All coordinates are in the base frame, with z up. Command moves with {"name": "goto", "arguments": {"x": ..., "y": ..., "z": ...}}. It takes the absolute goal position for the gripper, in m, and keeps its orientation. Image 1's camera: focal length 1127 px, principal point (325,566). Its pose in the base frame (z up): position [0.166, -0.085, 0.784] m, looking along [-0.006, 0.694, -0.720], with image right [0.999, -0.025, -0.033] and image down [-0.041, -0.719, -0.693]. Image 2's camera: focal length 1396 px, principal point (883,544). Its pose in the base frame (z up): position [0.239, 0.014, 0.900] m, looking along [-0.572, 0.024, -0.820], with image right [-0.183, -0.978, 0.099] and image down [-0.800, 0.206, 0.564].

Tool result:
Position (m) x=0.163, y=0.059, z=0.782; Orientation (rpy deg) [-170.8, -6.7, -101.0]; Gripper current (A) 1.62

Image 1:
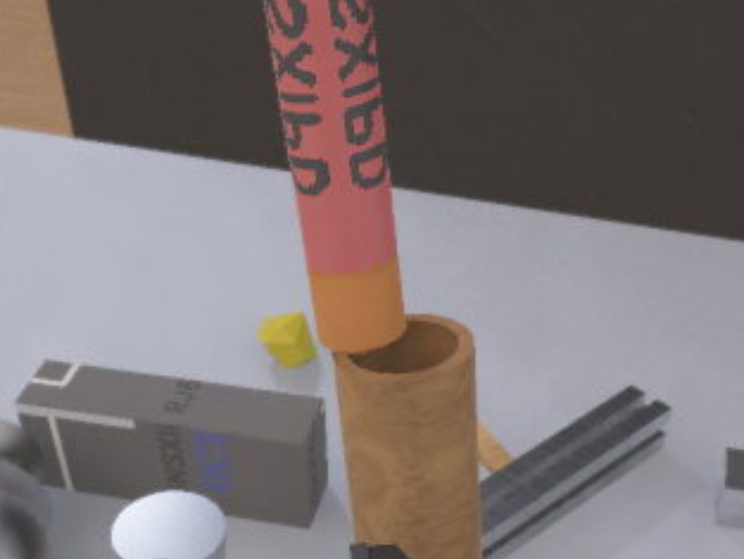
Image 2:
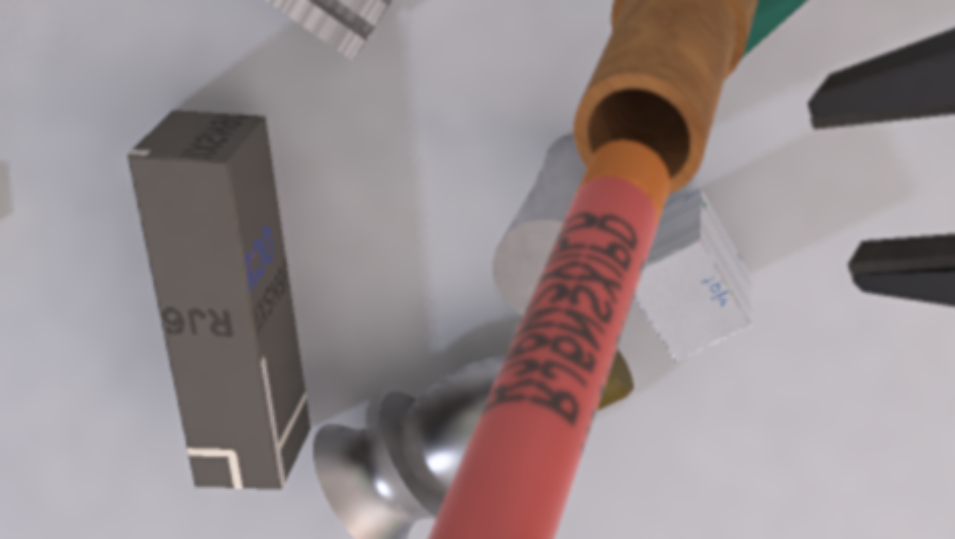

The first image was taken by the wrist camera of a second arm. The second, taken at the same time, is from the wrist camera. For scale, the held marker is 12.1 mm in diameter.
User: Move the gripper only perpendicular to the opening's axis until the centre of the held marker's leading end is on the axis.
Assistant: {"name": "goto", "arguments": {"x": 0.168, "y": 0.056, "z": 0.783}}
